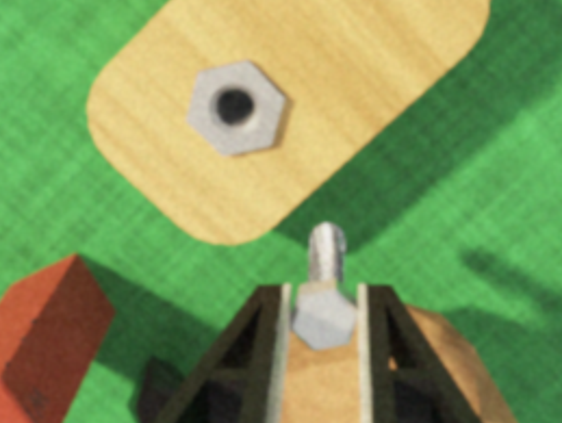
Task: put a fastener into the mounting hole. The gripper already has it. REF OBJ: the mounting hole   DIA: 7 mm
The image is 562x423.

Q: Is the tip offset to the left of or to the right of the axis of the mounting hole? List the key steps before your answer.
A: Tip at (327, 238), mounting hole at (234, 109)
Gap along the axis ≈ 8.2 mm
Pushed straight in, it lands at (328, 221)
Its miss has a component of 112.1 px to the right
Scale that way ≈ 5.62 px/mm
Offset = 112.1 / 5.62 = 19.9 mm
Answer: Right
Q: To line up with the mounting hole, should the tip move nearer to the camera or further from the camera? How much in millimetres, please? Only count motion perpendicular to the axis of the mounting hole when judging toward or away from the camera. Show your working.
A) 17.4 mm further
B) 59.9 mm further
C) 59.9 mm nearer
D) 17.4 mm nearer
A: Tip at (327, 238), mounting hole at (234, 109)
Gap along the axis ≈ 8.2 mm
Pushed straight in, it lands at (328, 221)
Its miss has a component of 92.6 px further from the camera
Scale that way ≈ 5.32 px/mm
Offset = 92.6 / 5.32 = 17.4 mm
Answer: D
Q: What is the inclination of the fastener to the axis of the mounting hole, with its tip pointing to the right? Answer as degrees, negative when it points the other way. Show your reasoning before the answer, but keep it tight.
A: Tip at (327, 238)
30 mm back along its center line: (324, 315)
If it were straight, that would be at (324, 315)
The difference has a component of 0.0 px to the right
At about 6.78 px/mm, that's 0.0 / 6.78 = 0.0 mm
Its back end leans asin(0.0 / 30) = 0° that way
Answer: 0
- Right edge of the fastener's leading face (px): (343, 241)
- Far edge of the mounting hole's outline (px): (231, 128)
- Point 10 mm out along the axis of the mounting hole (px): (228, 125)
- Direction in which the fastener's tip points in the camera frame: [0.00, -0.38, 0.92]
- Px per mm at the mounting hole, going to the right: 5.8
